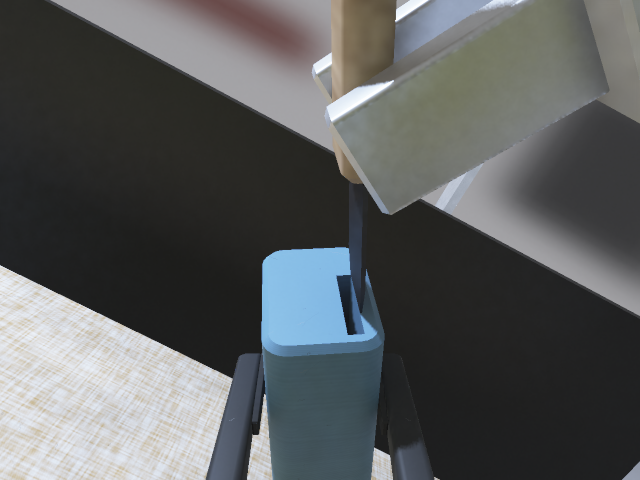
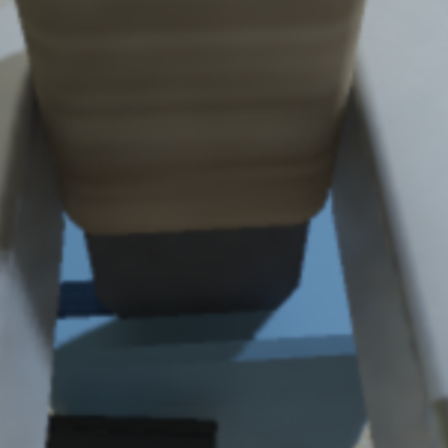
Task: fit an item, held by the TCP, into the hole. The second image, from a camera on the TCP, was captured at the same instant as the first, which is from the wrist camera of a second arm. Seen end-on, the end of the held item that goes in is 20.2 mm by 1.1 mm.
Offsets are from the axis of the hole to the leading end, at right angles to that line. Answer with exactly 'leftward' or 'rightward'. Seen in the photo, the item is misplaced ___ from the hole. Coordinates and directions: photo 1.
rightward
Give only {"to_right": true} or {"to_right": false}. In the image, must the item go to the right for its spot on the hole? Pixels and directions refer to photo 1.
{"to_right": false}
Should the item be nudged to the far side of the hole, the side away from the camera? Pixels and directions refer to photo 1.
No
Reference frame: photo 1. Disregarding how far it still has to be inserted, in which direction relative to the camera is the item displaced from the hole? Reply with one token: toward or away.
away
